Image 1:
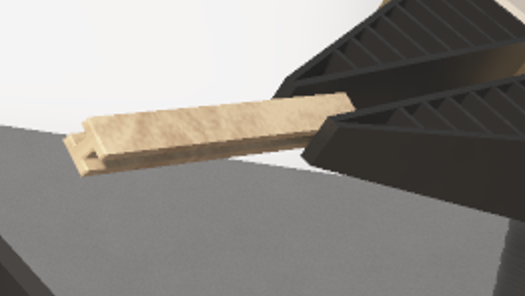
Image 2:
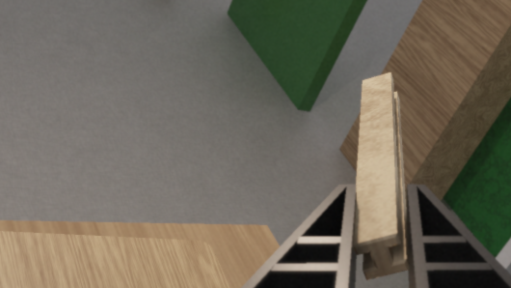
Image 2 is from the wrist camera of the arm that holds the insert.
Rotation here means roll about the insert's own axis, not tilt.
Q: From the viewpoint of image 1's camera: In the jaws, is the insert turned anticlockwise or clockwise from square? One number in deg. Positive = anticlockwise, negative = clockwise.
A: -17
